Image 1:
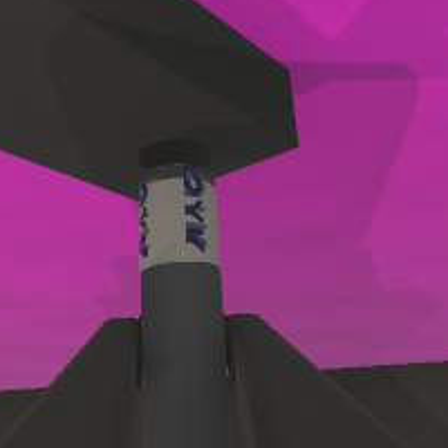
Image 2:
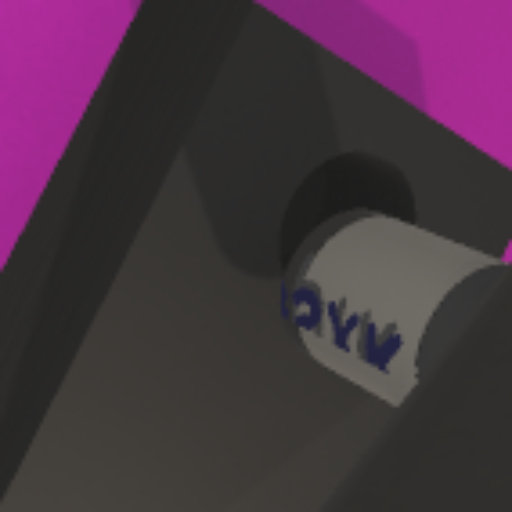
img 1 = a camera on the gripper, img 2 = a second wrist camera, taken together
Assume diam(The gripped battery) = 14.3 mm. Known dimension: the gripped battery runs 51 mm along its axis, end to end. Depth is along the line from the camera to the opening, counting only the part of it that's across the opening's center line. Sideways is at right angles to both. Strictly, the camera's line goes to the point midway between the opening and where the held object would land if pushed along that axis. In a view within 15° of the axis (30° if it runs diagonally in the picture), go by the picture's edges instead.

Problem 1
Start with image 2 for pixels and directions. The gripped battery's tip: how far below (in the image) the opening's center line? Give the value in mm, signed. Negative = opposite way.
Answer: +4.7

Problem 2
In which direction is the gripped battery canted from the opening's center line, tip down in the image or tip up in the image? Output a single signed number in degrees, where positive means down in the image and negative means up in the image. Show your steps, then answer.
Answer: Tip at [347, 284]
10 mm back along its center line: [417, 318]
If it were straight, that would be at [417, 318]
The difference has a component of 0.0 px down in the image
At about 11.96 px/mm, that's 0.0 / 11.96 = 0.0 mm
Its rear end leans asin(0.0 / 10) = 0° that way
Answer: 0

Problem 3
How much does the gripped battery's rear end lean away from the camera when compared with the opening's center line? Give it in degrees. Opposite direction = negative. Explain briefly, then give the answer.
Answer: If it were straight, the gripped battery would be seen about 41° from end-on
It's seen about 41° from end-on
Its rear end leans 41 - 41 = 0°
Answer: 0

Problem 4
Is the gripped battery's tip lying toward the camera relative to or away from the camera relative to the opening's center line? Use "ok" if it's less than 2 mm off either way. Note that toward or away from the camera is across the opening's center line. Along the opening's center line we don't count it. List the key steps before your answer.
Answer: Image 2: tip at [347, 284], opening at [351, 231]
Image 1: tip at [176, 178], opening at [175, 157]
Let g be the gap along the axis, d the offset away from image 2's camera, and s the offset downward in image 2
s ≈ 4.7 mm
In image 2 it looks 1.6 mm out along the axis: 0.64 g + 0.77 d - 0.03 s = 1.6
In image 1 it looks 4.0 mm out along the axis: 0.9 g + 0.28 d - 0.33 s = 4.0
Solving: g = 7.4 mm, d = -3.9 mm
Answer: toward
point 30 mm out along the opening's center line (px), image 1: [182, 303]
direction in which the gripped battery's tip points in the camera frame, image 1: [-0.03, -0.93, 0.38]
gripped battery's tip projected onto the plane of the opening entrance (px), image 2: [301, 262]
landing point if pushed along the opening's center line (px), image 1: [174, 144]

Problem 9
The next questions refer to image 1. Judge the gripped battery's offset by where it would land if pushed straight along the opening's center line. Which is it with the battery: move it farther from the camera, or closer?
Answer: Move it farther from the camera, 6.0 mm.

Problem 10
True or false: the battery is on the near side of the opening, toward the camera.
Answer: True
